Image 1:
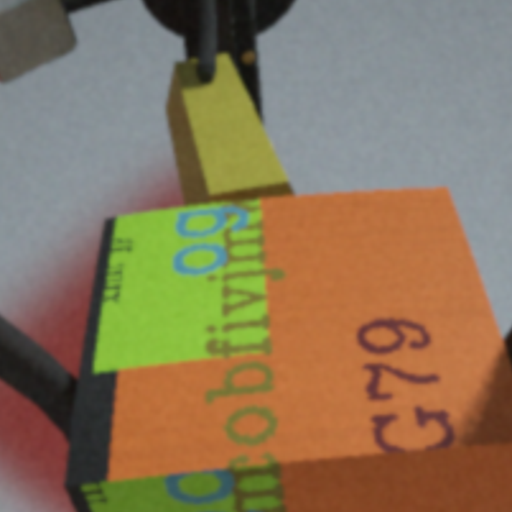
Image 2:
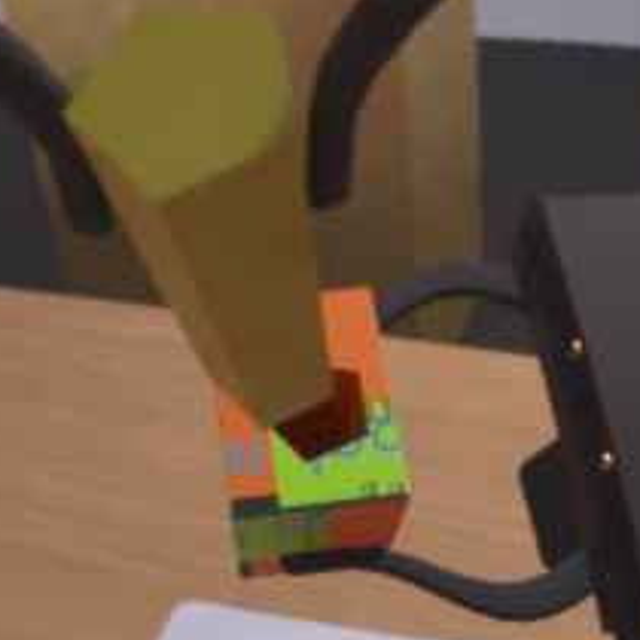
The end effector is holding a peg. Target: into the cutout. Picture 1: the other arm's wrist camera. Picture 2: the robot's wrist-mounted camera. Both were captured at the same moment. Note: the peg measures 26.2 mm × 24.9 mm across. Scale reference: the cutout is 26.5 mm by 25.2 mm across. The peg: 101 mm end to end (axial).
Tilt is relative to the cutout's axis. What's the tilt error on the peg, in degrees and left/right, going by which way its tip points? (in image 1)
7.7° right
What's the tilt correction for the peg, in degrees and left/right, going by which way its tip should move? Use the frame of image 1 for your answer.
7.7° left
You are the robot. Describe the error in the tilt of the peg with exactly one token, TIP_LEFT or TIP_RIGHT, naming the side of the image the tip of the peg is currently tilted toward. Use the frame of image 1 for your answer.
TIP_RIGHT
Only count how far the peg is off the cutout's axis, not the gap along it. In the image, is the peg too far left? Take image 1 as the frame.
Yes
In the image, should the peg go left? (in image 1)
No
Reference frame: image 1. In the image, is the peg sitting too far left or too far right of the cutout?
Left
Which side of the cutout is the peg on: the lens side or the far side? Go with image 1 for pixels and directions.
the far side
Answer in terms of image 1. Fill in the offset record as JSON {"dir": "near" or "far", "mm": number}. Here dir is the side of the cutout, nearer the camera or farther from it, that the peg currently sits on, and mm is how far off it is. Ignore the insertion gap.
{"dir": "far", "mm": 10.1}
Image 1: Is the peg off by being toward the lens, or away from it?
Away from the lens, 10.1 mm.
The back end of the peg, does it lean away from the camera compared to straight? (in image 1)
Yes
